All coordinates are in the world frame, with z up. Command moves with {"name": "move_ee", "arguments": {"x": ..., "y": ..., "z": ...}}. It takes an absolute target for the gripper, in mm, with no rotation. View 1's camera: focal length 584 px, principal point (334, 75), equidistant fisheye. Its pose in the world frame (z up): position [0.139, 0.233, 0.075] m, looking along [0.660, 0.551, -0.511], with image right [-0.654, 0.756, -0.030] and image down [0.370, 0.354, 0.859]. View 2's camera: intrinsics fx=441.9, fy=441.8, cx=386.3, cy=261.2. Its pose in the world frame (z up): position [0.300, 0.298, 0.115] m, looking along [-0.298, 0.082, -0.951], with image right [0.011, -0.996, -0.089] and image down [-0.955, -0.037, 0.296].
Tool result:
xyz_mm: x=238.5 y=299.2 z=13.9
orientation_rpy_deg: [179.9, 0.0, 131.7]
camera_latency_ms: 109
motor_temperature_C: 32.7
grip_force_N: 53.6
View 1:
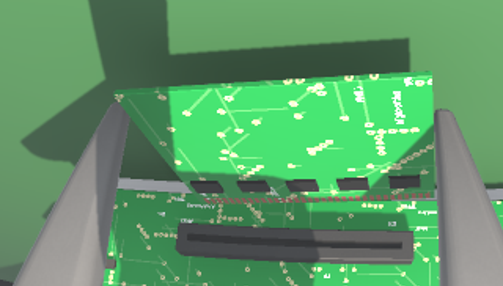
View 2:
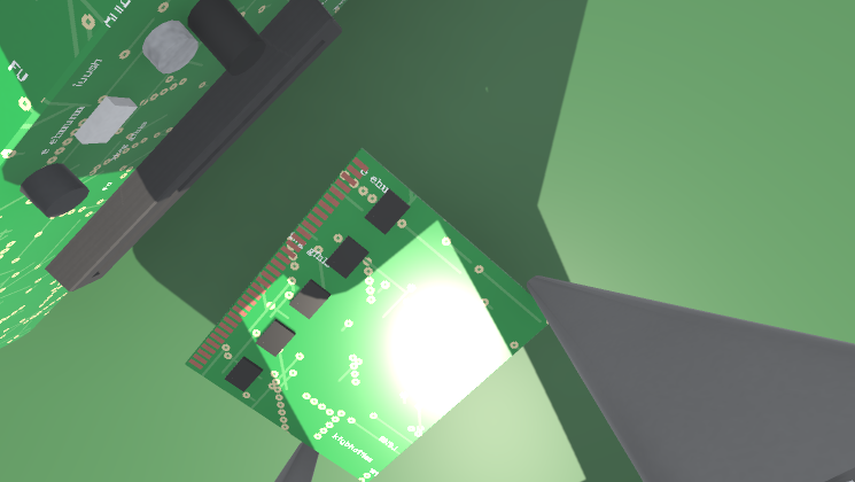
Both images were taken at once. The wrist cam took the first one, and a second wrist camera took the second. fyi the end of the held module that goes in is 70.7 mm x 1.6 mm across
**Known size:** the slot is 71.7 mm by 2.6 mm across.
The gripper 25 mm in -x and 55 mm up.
{"name": "move_ee", "arguments": {"x": 213.5, "y": 299.2, "z": 68.9}}
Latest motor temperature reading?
32.7 C
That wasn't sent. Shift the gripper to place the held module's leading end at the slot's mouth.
{"name": "move_ee", "arguments": {"x": 260.8, "y": 308.9, "z": 21.3}}
